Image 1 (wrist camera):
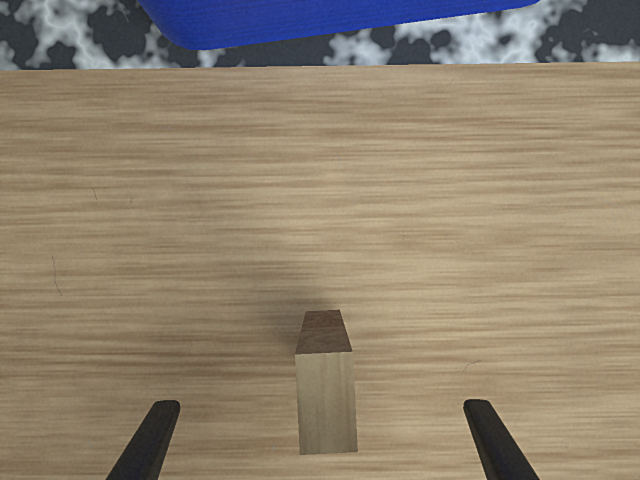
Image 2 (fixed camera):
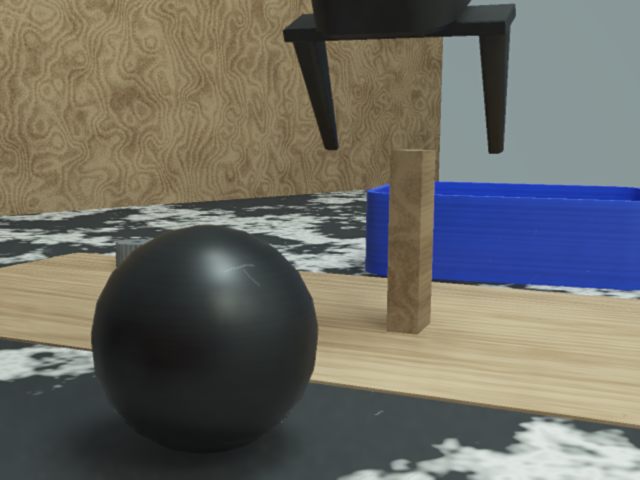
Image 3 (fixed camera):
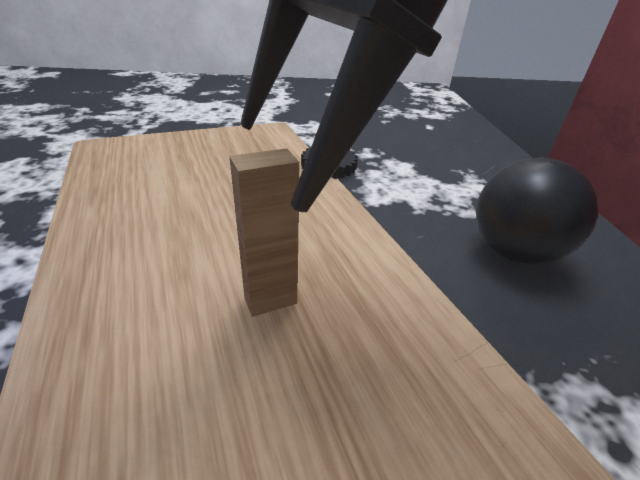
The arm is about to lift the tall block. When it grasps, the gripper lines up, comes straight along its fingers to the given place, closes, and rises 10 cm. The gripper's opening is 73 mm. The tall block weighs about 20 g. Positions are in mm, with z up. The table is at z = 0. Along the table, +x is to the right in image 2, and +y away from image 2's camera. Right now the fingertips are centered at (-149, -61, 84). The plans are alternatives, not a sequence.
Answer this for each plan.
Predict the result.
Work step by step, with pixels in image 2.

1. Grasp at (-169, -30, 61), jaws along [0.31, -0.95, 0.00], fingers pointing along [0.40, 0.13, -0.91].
Open fingertips: (338, 189) and (390, 200)
Their height above the table: 61 mm
Way in: a finger hits the tall block at (389, 176).
Answer: A finger hits the tall block on the way in.

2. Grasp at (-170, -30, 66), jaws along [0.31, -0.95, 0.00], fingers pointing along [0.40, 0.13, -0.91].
Open fingertips: (338, 180) and (389, 189)
Their height above the table: 66 mm
Way in: a finger hits the tall block at (390, 169).
Answer: A finger hits the tall block on the way in.

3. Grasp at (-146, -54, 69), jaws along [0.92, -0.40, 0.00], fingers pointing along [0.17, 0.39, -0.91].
Open fingertips: (343, 180) and (490, 185)
Their height above the table: 69 mm
Way in: clear.
The fingers overlap it by 18 mm from their tips.
Width at the pads: 14 mm
Once gripped, the pads press on it head-on.
Weight: about 20 g
Center of mass: (411, 239)
The pads can hold that.
Answer: It's held firmly, and lifts cleanly.

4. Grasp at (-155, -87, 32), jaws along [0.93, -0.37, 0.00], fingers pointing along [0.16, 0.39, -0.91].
Open fingertips: (324, 264) and (483, 276)
Their height above the table: 32 mm
Way in: clear.
Between the pads: nothing. They close 13 mm to the side of it.
Answer: The fingers miss it, and close on air.

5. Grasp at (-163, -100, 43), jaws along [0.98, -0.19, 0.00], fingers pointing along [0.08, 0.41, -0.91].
Open fingertips: (300, 246) and (471, 252)
Their height above the table: 43 mm
Way in: clear.
Between the pads: nothing. They close 29 mm to the side of it.
Answer: The fingers miss it, and close on air.
